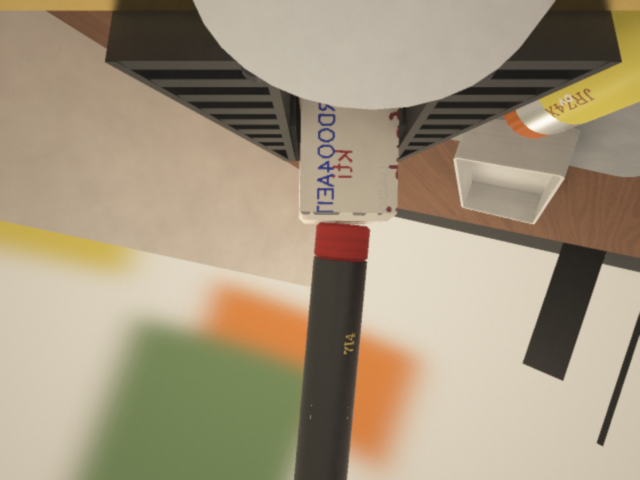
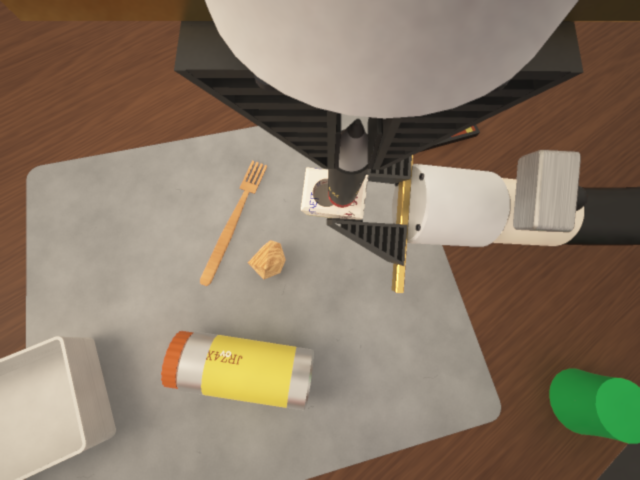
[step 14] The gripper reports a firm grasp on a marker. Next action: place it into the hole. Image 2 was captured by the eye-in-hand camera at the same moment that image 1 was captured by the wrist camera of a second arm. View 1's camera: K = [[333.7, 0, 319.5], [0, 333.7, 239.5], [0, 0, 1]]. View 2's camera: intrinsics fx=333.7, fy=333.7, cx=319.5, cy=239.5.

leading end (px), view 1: (343, 224)
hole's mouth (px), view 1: (340, 223)
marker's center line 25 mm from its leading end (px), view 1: (336, 303)
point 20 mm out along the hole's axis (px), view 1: (339, 281)
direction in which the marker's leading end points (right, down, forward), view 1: [0.09, -1.00, -0.03]
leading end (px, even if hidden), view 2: (342, 194)
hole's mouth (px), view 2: (326, 192)
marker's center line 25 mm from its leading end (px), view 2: (344, 185)
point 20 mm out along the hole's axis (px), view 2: (326, 188)
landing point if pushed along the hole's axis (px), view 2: (342, 194)
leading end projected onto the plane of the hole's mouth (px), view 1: (343, 222)
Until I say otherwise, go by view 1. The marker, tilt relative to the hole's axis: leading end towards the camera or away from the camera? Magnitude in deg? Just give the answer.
0°
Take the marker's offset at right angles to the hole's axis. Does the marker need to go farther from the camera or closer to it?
Farther from the camera, by 9.4 mm.
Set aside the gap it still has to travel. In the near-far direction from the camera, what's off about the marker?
It's too near the camera.
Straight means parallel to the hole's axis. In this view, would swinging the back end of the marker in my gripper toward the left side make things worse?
Yes
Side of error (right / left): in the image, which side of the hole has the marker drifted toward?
Right
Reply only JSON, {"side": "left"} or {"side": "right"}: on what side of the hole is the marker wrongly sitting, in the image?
{"side": "right"}
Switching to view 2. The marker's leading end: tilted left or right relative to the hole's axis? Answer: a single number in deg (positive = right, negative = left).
0
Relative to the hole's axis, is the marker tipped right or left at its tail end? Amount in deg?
0°
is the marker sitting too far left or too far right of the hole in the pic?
too far right
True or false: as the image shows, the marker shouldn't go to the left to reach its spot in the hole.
False
